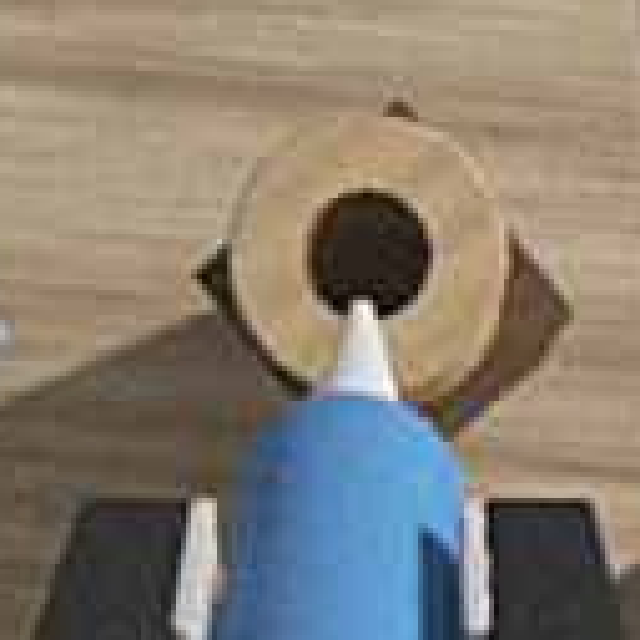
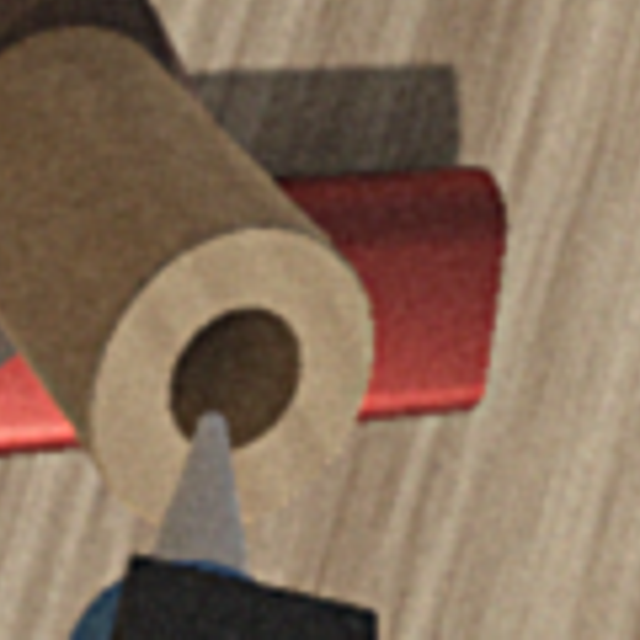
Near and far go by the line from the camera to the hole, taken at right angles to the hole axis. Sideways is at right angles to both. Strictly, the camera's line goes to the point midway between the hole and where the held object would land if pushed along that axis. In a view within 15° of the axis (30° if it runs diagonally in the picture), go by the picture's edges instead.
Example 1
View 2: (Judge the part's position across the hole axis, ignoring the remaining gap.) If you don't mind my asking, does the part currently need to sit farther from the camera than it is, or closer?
farther
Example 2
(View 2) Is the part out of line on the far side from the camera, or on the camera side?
On the camera side, 4 mm.
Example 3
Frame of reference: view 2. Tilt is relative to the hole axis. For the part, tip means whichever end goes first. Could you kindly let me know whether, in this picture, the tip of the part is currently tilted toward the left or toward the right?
The tip is tilted toward the right.
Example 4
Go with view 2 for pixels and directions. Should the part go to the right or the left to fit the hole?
It should go to the right.
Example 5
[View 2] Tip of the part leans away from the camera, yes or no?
Yes
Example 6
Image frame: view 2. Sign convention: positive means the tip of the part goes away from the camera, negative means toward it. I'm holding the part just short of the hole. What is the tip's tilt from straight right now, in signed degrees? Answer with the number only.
19
